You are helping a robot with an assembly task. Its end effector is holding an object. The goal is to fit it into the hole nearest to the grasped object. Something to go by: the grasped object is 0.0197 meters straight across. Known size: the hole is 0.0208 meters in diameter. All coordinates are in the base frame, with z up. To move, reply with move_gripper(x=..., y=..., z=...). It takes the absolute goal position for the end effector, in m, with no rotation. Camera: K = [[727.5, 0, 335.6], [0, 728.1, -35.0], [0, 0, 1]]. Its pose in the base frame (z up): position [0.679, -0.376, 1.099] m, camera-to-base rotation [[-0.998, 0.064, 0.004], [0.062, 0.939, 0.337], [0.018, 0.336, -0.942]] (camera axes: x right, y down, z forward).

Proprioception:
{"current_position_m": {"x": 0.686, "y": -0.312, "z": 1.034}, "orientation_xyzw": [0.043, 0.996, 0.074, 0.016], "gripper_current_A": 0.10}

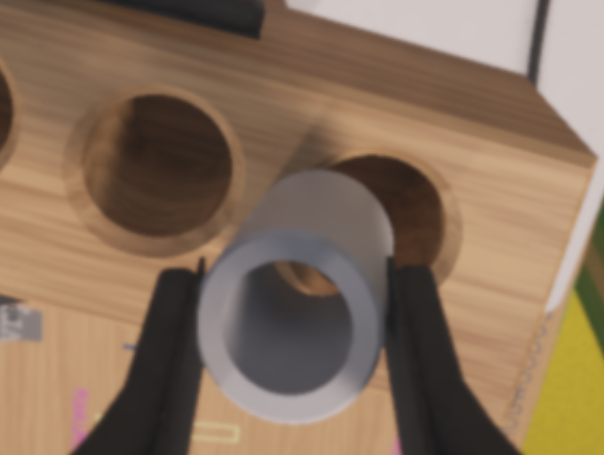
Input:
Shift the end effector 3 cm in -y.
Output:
move_gripper(x=0.686, y=-0.342, z=1.034)

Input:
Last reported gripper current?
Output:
0.10 A
